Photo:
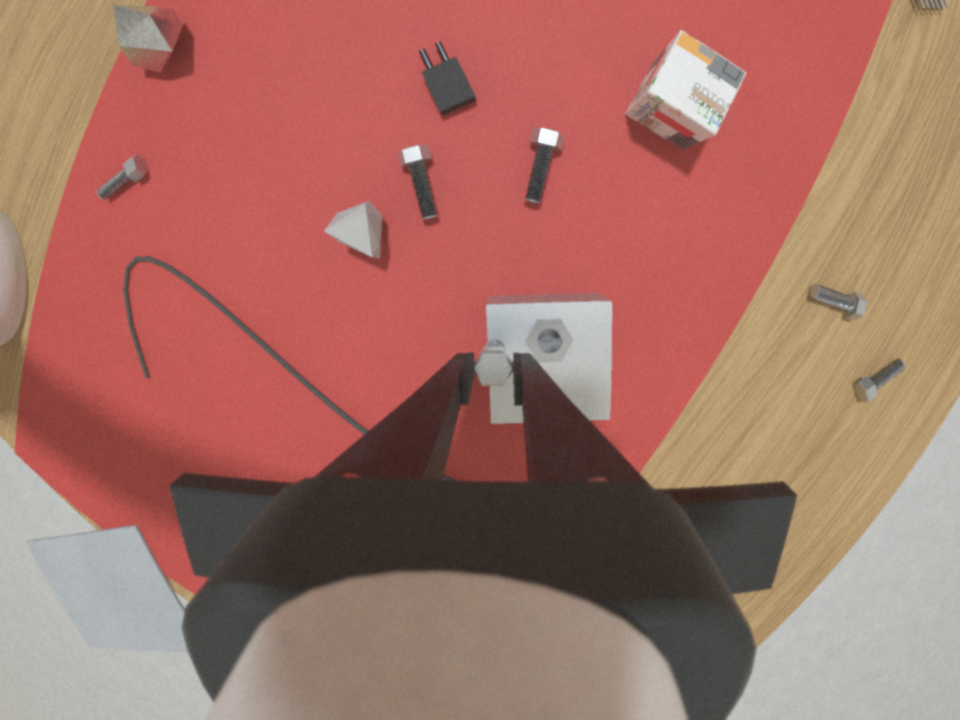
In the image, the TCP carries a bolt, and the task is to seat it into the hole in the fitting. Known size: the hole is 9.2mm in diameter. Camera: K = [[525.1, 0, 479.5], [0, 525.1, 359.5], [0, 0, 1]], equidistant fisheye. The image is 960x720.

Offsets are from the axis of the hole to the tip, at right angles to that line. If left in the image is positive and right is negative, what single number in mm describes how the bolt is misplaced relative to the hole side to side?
+21.6 mm
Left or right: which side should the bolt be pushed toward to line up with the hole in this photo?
right
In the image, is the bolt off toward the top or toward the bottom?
Bottom
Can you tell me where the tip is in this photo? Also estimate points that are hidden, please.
(495, 348)
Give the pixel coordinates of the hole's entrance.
(549, 341)
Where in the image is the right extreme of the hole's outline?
(561, 341)
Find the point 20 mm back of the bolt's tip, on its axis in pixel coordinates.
(494, 360)
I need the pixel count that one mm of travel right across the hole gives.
2.5
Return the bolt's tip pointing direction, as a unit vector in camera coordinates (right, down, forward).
[0.05, -0.24, 0.97]
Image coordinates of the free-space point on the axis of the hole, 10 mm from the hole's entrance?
(551, 346)
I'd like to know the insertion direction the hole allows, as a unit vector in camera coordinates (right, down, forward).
[0.05, -0.24, 0.97]
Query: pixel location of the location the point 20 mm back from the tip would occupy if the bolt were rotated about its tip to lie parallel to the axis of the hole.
(494, 360)
